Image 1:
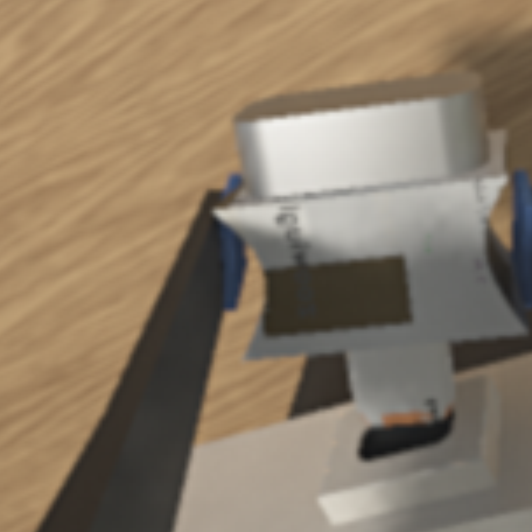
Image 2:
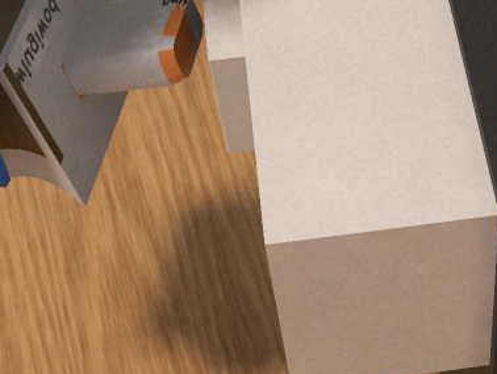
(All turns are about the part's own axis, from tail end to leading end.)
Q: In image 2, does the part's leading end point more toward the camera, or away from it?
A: Toward

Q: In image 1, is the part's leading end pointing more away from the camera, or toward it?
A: Away

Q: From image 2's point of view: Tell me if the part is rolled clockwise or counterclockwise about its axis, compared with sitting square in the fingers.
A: Counterclockwise

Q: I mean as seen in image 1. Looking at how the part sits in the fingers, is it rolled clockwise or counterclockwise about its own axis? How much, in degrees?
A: Clockwise, 6°
